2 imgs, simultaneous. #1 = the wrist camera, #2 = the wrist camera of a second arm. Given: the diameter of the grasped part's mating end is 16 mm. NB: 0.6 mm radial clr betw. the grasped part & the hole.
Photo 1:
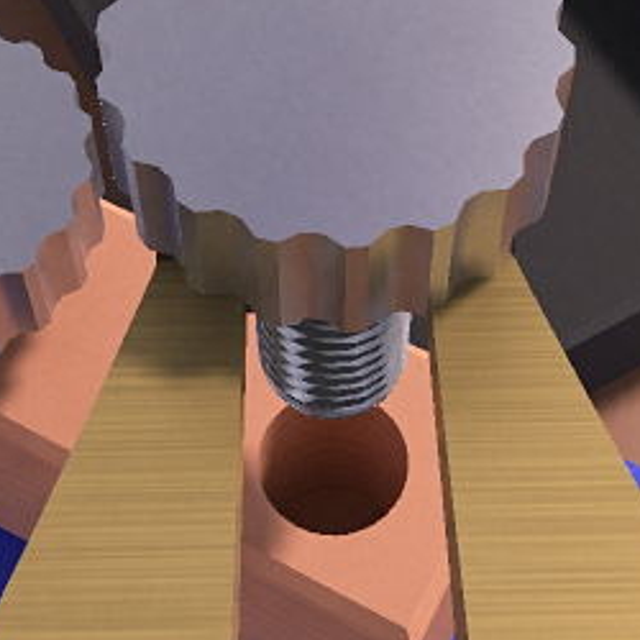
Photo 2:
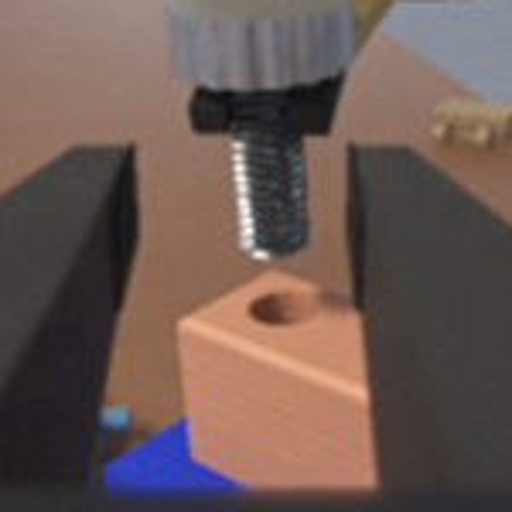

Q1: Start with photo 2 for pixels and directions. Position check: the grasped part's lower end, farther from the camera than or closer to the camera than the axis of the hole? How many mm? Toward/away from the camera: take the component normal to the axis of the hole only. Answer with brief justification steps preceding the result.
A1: Photo 2: tip at (275, 245), hole at (284, 308)
Photo 1: tip at (332, 352), hole at (333, 461)
Let g be the gap along the axis, d the offset away from photo 2's camera, and s the offset to the right in photo 2
s ≈ -1.1 mm
In photo 2 it looks 13.8 mm out along the axis: 0.88 g + 0.47 d = 13.8
In photo 1 it looks 11.1 mm out along the axis: 0.39 g - 0.88 d - 0.26 s = 11.1
Solving: g = 18.0 mm, d = -4.3 mm
So: Closer, 4.3 mm
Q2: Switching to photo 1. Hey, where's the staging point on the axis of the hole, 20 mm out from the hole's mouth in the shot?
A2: (333, 383)
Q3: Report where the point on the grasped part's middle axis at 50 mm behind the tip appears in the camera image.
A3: (333, 75)
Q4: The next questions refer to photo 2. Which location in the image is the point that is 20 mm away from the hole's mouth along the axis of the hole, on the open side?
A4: (279, 228)
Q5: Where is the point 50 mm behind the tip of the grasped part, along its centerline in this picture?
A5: (260, 23)
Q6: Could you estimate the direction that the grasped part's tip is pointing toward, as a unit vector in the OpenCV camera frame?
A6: [0.06, 0.92, 0.39]
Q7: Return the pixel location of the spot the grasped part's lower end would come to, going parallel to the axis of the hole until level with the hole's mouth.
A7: (280, 317)
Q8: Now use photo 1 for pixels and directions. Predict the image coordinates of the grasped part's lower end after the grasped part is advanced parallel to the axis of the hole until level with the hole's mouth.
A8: (332, 424)
